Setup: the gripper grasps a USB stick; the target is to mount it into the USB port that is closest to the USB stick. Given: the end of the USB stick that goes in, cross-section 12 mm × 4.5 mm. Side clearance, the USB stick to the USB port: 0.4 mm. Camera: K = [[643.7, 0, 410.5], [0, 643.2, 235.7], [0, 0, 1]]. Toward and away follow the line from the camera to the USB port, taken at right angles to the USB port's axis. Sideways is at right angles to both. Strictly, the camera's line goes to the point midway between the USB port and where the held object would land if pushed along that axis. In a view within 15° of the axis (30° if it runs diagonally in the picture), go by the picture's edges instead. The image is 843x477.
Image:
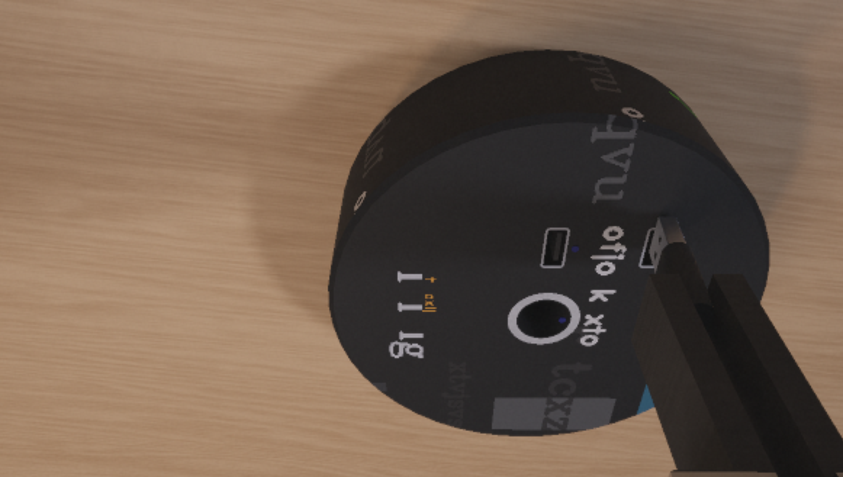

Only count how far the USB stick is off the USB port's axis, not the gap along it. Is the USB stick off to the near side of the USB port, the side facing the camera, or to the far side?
near
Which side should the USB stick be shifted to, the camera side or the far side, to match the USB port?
The far side, 5 mm.
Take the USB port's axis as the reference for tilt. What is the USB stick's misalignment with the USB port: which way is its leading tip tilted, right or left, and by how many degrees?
Right, 4 degrees
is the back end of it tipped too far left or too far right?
left
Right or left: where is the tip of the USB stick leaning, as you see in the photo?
right
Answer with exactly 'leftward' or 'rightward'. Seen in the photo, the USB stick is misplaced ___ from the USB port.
rightward
